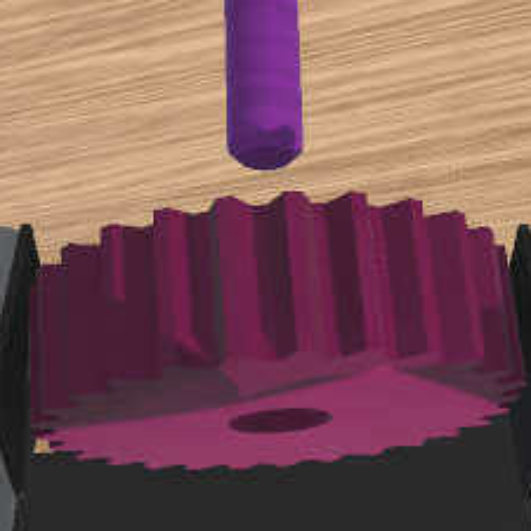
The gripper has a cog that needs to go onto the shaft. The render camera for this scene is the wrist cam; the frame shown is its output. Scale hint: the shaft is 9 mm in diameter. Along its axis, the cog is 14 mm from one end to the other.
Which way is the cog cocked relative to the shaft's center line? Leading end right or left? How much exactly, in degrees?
left, 3°

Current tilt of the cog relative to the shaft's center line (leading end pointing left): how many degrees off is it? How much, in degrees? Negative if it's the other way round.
+3

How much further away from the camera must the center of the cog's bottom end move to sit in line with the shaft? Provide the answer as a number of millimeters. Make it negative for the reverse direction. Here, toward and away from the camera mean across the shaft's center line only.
+5.3

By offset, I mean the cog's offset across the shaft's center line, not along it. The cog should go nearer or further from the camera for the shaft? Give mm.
Further, 5.3 mm.

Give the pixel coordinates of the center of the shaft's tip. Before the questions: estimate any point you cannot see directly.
[265, 158]

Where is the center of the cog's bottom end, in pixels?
[269, 291]

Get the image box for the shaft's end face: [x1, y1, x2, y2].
[238, 146, 292, 170]

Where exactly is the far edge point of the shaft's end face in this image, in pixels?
[266, 170]

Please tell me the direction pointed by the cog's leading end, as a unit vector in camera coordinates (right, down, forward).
[-0.08, -0.95, 0.29]

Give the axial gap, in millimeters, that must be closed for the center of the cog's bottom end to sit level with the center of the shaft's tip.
18.5 mm

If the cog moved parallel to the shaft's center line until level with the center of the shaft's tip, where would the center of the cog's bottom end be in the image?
[264, 137]

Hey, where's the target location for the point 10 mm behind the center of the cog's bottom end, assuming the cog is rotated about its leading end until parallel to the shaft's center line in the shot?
[272, 380]

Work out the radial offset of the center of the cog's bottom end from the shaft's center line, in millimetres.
5.3 mm
